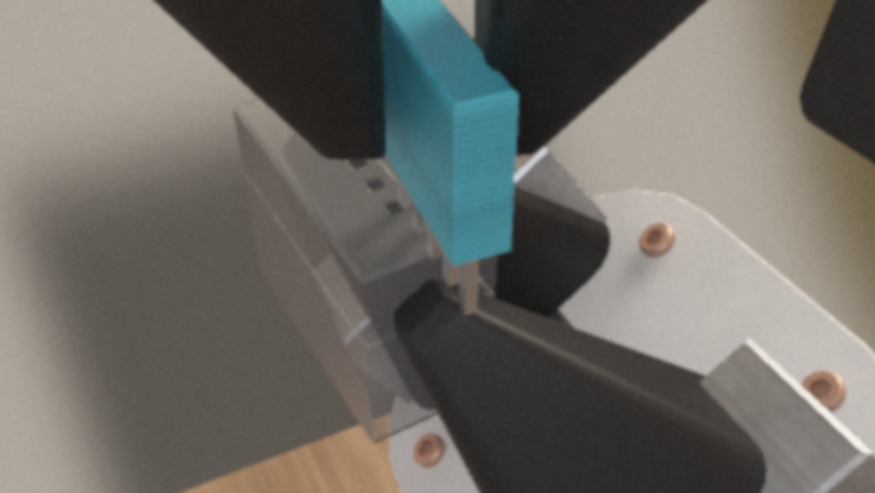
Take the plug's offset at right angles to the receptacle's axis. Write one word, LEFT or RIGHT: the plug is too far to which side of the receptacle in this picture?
RIGHT

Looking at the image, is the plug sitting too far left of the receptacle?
No

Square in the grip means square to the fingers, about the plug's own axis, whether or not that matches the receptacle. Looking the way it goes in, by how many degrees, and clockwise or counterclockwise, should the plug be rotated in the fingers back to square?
It should be rotated 19° clockwise back to square.

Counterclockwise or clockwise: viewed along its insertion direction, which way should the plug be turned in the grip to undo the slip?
It should be turned clockwise in the grip.

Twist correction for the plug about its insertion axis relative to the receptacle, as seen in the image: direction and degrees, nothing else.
counterclockwise 9°

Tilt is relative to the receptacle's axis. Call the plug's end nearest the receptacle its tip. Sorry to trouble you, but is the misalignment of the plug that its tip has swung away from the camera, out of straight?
No

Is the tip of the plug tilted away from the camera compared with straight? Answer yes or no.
no

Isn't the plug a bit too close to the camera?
Yes

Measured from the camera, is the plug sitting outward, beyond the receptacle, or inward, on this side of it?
Inward

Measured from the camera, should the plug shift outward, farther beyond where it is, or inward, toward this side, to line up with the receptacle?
Outward
